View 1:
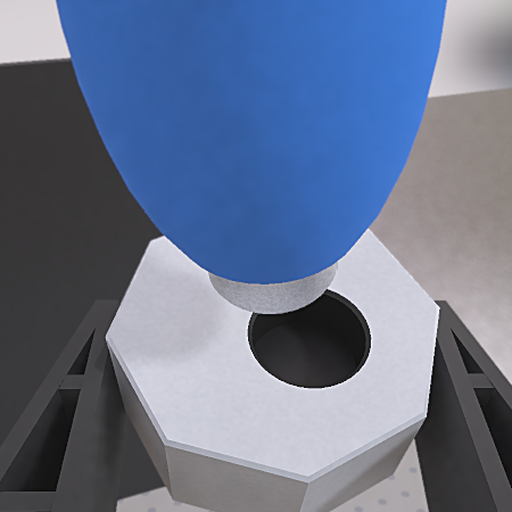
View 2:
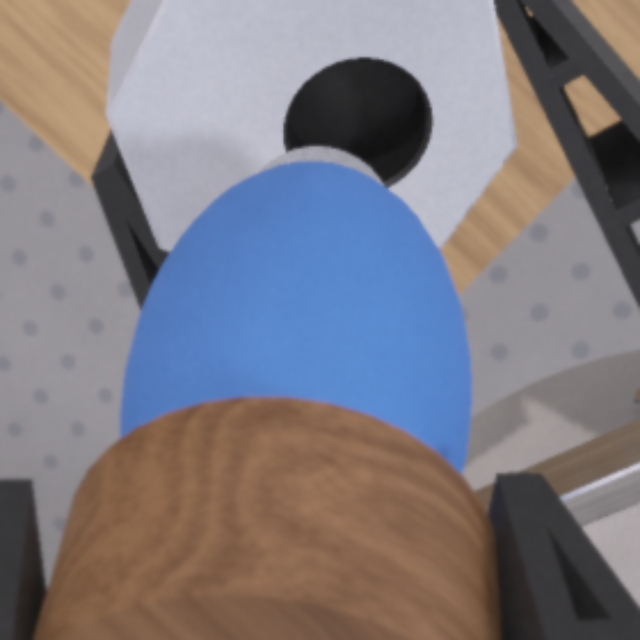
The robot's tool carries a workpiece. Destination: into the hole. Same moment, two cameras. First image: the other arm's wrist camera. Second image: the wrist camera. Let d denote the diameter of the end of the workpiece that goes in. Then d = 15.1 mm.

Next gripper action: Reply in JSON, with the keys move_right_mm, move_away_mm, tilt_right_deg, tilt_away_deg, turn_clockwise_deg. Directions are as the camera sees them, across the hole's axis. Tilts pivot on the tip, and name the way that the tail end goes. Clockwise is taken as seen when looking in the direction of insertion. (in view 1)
{"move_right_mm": 5.8, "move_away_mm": 0.1, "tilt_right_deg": 7, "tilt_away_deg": -3, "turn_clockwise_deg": 0}
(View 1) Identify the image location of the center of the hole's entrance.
[309, 334]
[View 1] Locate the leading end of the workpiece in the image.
[272, 266]
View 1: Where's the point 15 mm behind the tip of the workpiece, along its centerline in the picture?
[264, 162]
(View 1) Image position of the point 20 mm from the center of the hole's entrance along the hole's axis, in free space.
[330, 230]
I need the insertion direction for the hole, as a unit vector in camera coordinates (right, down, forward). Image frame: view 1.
[-0.05, 0.57, 0.82]
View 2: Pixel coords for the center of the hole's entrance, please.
[357, 129]
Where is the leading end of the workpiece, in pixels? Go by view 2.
[317, 209]
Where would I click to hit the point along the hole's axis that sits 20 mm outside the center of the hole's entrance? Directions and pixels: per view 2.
[377, 226]
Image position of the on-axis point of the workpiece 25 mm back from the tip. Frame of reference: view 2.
[301, 354]
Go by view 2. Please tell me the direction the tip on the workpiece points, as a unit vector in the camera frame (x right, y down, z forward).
[0.11, -0.71, 0.70]
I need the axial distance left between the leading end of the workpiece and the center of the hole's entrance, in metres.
0.013 m
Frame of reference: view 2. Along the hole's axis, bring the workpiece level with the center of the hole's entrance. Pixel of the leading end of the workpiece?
[308, 149]
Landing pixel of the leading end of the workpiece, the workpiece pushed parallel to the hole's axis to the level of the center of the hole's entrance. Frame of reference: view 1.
[265, 327]
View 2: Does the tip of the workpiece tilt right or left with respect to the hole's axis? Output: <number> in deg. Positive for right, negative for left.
+8
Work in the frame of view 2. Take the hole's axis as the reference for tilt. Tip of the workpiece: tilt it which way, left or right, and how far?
8° to the left
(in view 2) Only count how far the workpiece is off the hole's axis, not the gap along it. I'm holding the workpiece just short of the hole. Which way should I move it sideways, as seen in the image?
Right.
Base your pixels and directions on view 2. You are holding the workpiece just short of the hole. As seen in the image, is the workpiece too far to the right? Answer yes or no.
No
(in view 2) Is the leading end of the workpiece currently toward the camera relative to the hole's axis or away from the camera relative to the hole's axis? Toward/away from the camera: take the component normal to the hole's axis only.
away
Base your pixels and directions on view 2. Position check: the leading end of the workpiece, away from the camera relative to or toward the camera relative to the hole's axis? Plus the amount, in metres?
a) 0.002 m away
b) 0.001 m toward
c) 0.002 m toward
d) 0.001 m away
d
